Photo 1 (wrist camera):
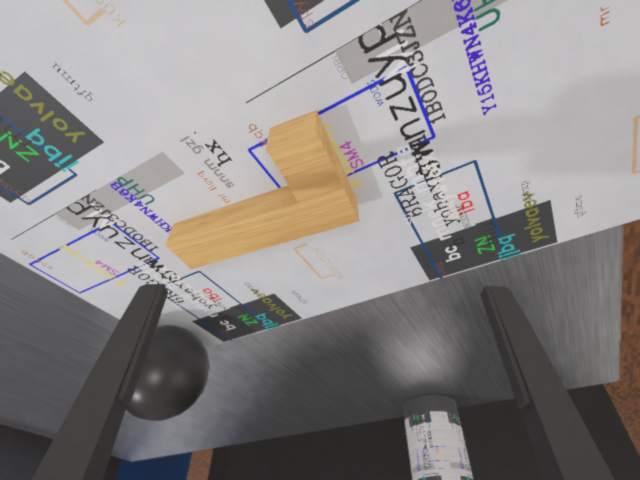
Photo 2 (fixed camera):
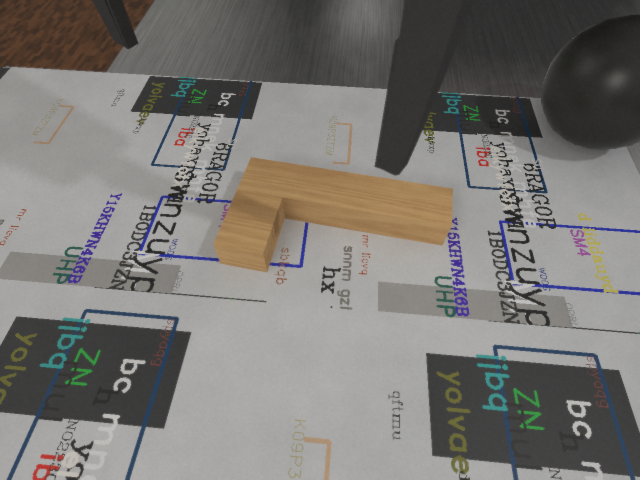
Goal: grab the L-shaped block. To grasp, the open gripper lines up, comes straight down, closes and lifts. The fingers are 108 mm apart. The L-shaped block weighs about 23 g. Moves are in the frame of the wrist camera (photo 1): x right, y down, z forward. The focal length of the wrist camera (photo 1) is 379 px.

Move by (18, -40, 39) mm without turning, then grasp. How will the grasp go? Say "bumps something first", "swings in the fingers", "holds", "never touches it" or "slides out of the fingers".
holds
